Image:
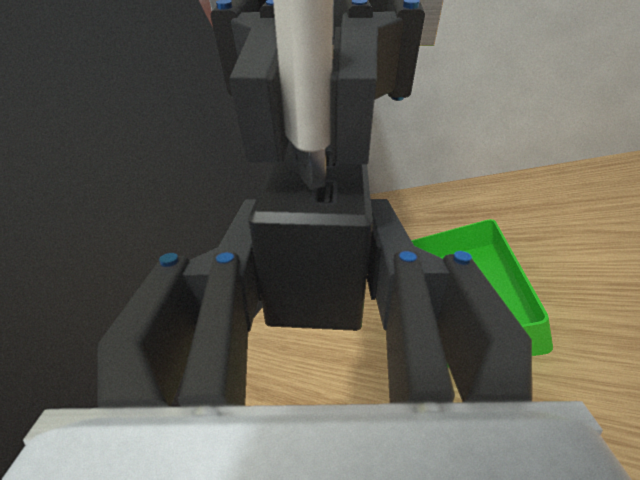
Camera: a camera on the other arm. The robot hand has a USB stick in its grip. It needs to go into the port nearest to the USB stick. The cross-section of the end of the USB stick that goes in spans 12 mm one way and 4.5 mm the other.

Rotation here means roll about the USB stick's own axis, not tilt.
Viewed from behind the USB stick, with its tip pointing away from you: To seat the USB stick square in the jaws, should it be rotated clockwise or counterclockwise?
Clockwise
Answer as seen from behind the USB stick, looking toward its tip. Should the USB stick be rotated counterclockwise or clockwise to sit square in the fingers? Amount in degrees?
31° clockwise
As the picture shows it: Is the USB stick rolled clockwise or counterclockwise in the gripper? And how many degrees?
31° counterclockwise
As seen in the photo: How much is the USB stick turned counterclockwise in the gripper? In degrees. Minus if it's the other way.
31
